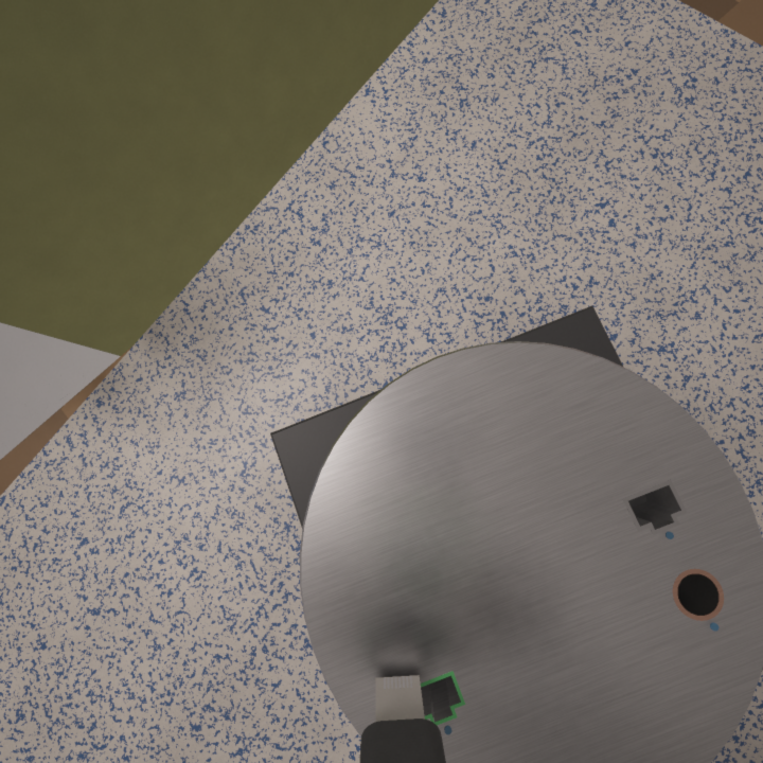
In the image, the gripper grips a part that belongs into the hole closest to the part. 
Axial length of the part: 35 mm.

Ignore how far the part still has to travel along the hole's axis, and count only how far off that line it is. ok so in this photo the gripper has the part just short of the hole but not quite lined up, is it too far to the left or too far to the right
too far to the left
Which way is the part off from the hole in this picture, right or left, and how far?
Left, 10.0 mm
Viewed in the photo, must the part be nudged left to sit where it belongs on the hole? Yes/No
No
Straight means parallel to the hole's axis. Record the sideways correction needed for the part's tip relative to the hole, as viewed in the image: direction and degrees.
Right, 4°
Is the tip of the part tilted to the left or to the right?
The tip is tilted to the left.
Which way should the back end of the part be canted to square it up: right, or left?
It should be canted left.
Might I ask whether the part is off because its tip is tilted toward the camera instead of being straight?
Yes
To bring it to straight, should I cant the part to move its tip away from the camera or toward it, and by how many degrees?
Tip away from the camera, 10°
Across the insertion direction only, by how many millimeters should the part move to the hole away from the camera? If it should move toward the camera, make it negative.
+3.4 mm
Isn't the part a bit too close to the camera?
Yes
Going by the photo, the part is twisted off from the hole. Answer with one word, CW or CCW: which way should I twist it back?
CCW
